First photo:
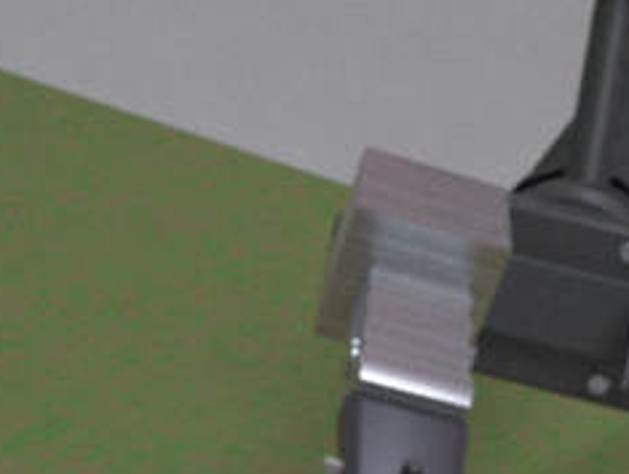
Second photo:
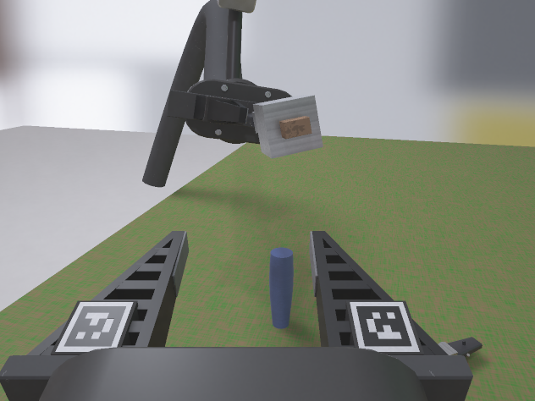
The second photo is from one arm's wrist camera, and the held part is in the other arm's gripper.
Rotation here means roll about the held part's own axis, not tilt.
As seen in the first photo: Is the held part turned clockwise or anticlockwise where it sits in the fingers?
clockwise
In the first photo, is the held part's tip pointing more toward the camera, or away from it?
away
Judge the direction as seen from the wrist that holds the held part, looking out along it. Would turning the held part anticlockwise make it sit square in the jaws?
yes
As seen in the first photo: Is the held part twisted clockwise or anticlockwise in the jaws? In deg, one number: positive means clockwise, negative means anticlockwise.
+18.7
